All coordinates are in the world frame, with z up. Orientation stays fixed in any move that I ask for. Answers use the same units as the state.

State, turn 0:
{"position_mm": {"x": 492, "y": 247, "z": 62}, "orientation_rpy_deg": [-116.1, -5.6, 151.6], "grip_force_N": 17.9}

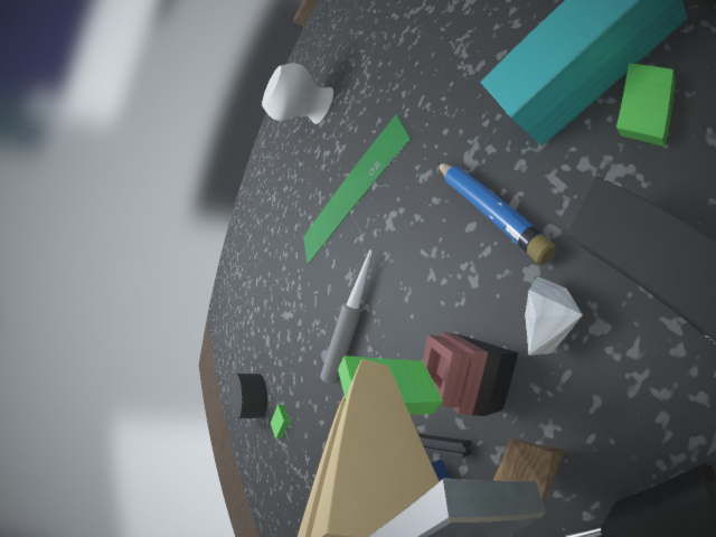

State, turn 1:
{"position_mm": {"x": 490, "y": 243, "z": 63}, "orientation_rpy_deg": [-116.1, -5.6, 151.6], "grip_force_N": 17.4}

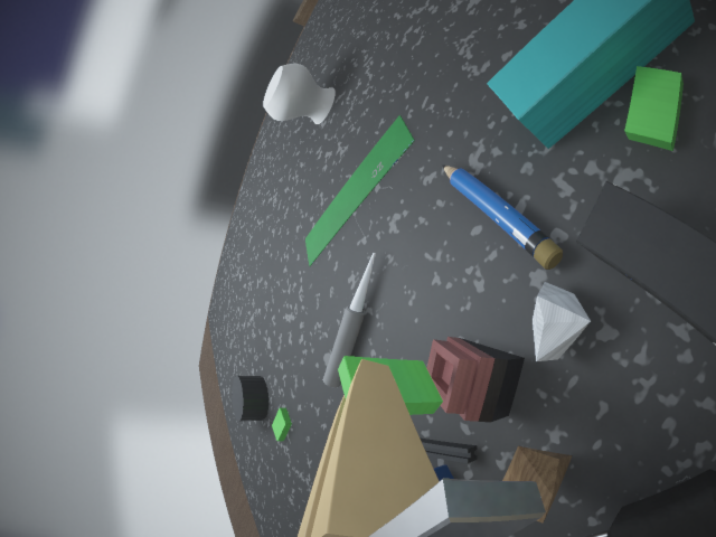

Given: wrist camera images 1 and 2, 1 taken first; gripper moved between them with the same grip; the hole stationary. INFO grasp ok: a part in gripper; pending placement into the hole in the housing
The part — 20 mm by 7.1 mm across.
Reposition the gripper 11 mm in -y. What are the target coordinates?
{"x": 490, "y": 232, "z": 63}
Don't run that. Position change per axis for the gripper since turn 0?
{"x": -2, "y": -4, "z": 1}
